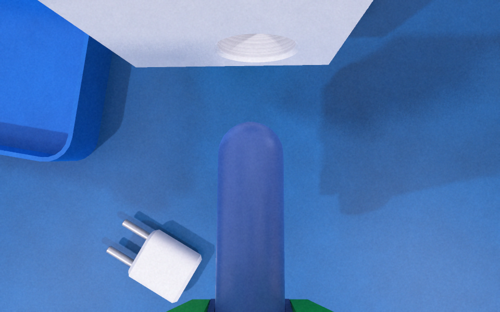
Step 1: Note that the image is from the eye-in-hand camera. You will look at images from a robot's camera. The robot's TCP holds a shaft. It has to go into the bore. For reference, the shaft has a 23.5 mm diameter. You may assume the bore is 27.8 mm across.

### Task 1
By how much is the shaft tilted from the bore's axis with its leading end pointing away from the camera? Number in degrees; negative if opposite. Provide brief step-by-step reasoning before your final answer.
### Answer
If it were straight, the shaft would be seen about 84° from end-on
It's seen about 76° from end-on
Its back end leans 84 - 76 = 8° nearer to the camera, so its leading end points further from the camera
So: 8

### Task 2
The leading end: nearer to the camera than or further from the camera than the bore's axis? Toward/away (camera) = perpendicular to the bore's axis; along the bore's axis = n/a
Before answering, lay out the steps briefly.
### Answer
Leading end at (250, 123), bore at (256, 49)
Gap along the axis ≈ 25.7 mm
Pushed straight in, it lands at (250, 52)
Its miss has a component of 2.6 px further from the camera
Scale that way ≈ 0.91 px/mm
Offset = 2.6 / 0.91 = 2.9 mm
So: further
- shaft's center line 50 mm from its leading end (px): (250, 265)
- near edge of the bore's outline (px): (256, 35)
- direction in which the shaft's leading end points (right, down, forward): [0.01, -0.99, 0.14]
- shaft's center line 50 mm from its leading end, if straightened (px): (250, 260)
